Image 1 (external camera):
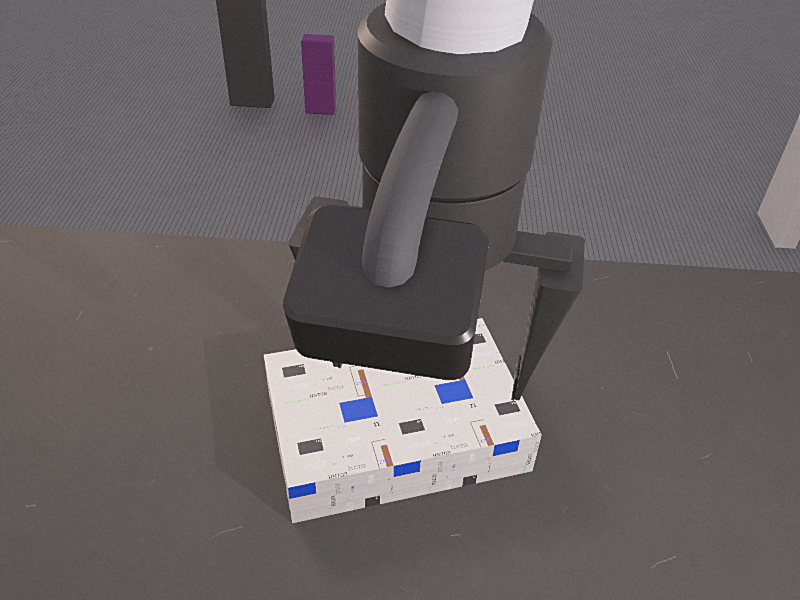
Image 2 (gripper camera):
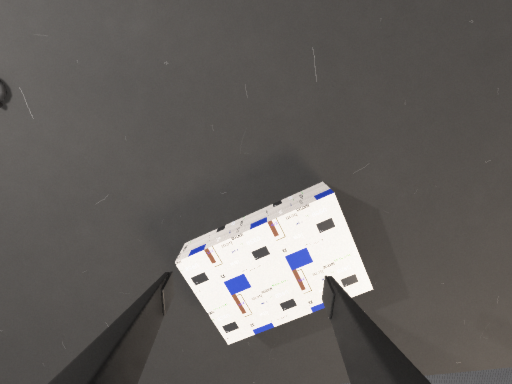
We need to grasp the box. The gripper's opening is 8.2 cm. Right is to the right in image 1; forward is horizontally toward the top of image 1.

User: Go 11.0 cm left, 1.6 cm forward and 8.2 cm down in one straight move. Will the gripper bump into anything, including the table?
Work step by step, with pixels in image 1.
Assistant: Path of the gripper's tip: [427, 372] to [226, 445]
Height above the table: 10.3 cm to 2.2 cm
After 11.7 cm, a finger hits the box at [328, 439].
Answer: Yes
